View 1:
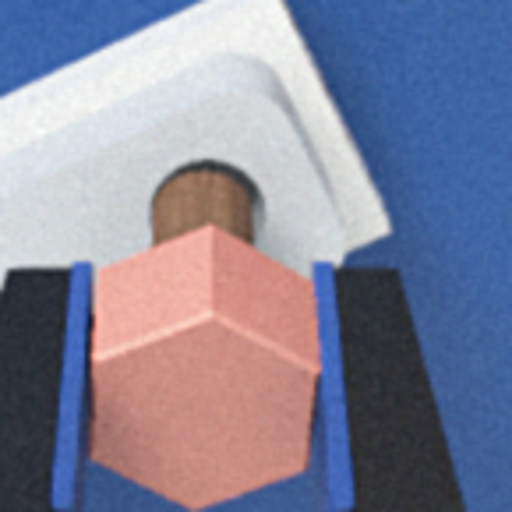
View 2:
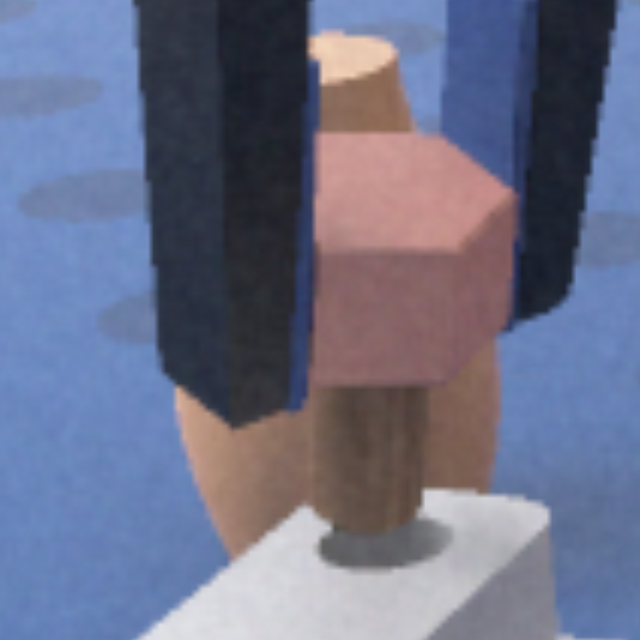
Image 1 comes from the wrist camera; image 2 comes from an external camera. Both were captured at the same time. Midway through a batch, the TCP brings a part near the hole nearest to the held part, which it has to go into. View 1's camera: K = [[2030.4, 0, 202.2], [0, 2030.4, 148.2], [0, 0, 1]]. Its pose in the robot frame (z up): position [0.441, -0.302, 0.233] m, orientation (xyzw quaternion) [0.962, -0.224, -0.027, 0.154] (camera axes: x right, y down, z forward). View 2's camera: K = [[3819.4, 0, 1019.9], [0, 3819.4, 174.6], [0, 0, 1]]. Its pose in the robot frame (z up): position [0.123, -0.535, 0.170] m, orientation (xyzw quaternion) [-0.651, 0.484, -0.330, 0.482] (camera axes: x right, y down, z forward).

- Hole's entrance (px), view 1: (207, 214)
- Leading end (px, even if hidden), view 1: (202, 206)
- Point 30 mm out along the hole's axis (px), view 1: (213, 323)
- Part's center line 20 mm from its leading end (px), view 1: (202, 319)
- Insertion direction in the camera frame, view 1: [-0.02, -0.31, 0.95]
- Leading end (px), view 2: (364, 511)
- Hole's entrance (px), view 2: (385, 542)
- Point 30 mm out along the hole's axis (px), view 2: (355, 238)
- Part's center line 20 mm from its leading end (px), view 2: (374, 330)
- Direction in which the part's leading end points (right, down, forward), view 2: [-0.13, 0.87, 0.48]
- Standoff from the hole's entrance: 3 mm
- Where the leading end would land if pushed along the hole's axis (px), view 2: (367, 538)
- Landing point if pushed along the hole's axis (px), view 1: (202, 197)

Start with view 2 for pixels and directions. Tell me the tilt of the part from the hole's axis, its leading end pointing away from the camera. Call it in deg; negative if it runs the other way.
12.4

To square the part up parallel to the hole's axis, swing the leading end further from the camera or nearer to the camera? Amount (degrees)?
12.4° nearer

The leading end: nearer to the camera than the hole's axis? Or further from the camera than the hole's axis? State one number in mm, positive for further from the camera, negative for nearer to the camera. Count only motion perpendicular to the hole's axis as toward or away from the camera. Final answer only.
1

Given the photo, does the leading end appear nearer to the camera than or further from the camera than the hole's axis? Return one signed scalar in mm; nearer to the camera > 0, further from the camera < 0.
-1

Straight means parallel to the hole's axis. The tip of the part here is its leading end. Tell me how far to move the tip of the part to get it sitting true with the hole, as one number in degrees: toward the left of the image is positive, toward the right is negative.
-7.2°

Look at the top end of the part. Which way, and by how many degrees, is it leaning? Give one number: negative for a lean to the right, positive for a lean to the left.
-7.2°

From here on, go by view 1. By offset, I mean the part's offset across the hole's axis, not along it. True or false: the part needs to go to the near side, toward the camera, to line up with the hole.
False

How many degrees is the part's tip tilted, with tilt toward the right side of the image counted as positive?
1.7°

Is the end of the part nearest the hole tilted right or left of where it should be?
right
